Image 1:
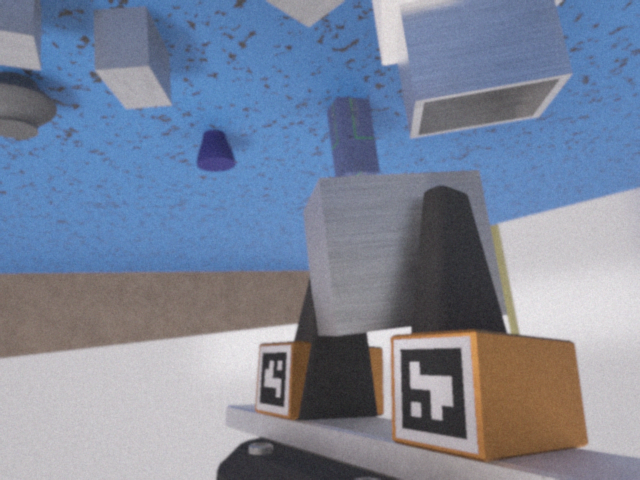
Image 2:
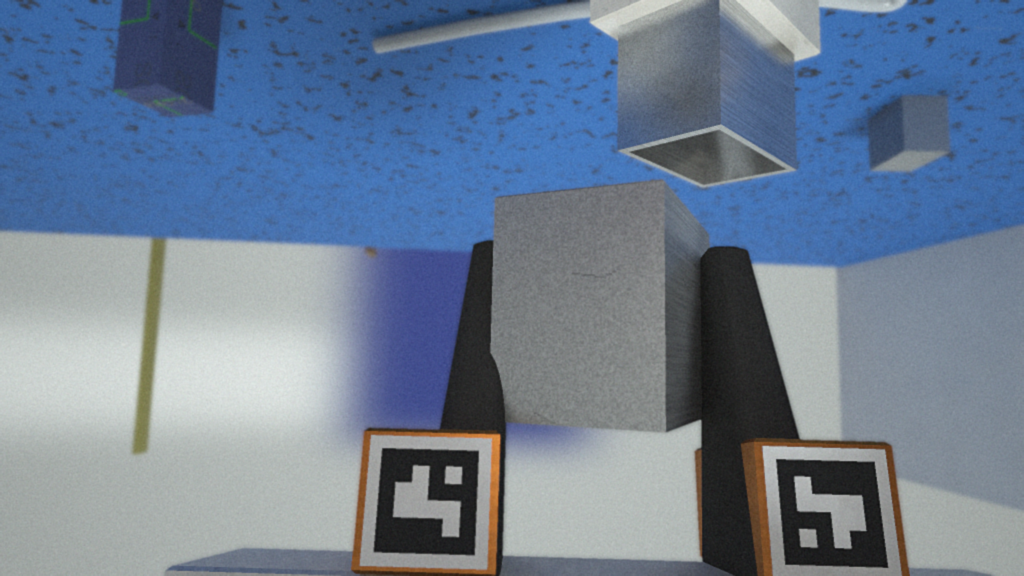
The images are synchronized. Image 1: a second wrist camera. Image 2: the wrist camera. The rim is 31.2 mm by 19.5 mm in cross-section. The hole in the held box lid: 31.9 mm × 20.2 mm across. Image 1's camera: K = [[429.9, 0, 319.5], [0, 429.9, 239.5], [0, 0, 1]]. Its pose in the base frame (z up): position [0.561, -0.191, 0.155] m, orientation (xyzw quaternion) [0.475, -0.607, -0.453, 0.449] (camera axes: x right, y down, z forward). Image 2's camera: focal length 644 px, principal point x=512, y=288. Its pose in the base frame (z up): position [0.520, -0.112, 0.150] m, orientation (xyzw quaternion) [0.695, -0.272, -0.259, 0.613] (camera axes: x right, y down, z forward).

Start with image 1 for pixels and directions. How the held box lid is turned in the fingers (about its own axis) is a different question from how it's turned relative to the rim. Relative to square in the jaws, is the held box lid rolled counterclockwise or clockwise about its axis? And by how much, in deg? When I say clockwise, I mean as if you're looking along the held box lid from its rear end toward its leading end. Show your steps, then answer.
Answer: Across its leading end, its midline runs from x=309, y=195 to x=453, y=187
Square in the fingers, that would run from x=323, y=184 to x=433, y=197
So it's rolled about 25° counterclockwise
So: 25° counterclockwise
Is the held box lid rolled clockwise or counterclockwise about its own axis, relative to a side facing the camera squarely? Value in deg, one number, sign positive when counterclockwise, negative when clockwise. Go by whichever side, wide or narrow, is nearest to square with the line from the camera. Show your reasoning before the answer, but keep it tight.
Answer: Across its leading end, its midline runs from x=309, y=195 to x=453, y=187
Square to the camera, that would run from x=310, y=203 to x=461, y=178
So it's rolled about 21° clockwise
So: -21
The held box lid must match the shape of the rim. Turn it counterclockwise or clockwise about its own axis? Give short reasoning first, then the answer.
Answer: Across its leading end, its midline runs from x=309, y=195 to x=453, y=187
Matched to the rim, that would run from x=310, y=202 to x=461, y=179
So it's rolled about 18° clockwise
So: Counterclockwise
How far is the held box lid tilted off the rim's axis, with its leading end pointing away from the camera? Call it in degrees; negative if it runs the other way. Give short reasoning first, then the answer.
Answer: If it were straight, the held box lid would be seen about 74° from end-on
It's seen about 74° from end-on
Its rear end leans 74 - 74 = 0°
So: 0
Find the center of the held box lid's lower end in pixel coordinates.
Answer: x=384, y=191
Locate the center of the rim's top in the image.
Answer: x=482, y=109
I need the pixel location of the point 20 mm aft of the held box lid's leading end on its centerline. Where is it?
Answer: x=396, y=274
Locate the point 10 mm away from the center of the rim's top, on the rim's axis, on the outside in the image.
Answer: x=490, y=151
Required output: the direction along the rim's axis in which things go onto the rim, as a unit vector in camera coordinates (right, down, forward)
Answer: [-0.11, -0.98, 0.19]
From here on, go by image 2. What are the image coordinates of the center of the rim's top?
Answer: x=710, y=160
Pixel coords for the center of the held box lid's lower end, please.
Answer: x=613, y=216
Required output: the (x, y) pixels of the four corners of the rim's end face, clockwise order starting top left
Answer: x=617, y=150, x=720, y=124, x=797, y=170, x=702, y=187
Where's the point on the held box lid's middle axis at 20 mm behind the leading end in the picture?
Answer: x=612, y=342
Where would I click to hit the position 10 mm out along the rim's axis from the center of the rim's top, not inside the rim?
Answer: x=710, y=214
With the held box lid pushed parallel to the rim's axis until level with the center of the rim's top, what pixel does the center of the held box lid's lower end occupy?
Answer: x=614, y=130
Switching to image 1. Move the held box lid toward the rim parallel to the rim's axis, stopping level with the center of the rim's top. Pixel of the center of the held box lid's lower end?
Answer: x=375, y=135
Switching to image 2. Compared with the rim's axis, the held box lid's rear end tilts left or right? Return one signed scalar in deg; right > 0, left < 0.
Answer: 0
